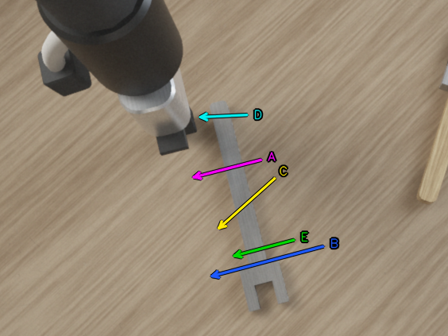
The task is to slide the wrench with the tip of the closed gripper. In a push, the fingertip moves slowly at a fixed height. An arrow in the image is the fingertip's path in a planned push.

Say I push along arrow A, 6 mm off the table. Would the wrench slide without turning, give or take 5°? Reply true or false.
false
